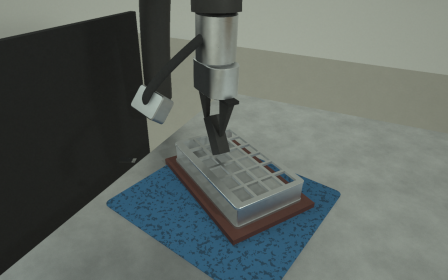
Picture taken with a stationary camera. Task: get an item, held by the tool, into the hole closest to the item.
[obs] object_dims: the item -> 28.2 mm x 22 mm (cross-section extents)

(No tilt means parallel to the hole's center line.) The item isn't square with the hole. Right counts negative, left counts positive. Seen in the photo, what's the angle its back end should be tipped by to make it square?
-15°

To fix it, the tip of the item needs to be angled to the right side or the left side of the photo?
It needs to be angled to the left side.

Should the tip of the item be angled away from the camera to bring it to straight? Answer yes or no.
yes

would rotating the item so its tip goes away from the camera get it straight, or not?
yes

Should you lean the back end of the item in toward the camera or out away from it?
toward

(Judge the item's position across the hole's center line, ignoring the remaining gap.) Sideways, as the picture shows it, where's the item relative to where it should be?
Too far left

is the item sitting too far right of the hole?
no

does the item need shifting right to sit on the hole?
yes
